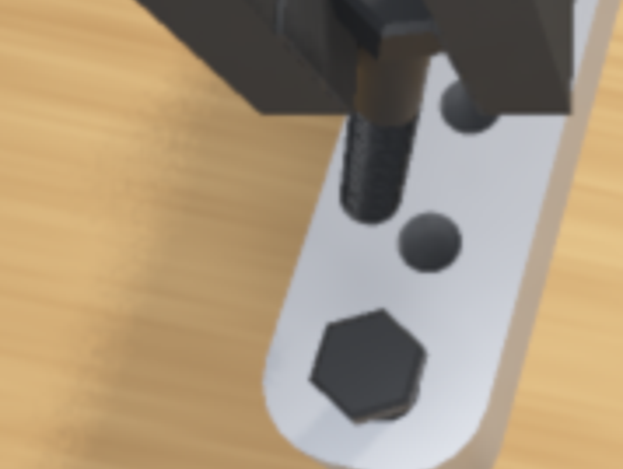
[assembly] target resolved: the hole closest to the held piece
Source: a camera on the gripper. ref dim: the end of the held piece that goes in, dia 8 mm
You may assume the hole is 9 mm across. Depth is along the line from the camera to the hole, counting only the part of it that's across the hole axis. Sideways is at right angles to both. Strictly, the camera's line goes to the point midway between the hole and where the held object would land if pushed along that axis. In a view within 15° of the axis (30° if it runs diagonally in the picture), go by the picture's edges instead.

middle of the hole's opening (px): [429, 242]
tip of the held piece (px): [370, 198]
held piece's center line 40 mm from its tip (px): [395, 40]
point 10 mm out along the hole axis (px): [423, 222]
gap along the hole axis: 15.9 mm
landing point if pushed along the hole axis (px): [385, 232]

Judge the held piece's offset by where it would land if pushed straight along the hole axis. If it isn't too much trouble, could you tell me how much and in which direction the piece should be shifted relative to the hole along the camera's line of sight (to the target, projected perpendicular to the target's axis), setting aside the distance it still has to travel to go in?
3.6 mm toward the camera

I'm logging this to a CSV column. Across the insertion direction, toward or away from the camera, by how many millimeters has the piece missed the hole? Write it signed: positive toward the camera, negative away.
-3.6

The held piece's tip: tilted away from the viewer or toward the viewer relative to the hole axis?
toward

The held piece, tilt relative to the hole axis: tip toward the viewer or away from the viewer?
toward

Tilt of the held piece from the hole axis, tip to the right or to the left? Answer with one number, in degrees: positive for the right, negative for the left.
-13
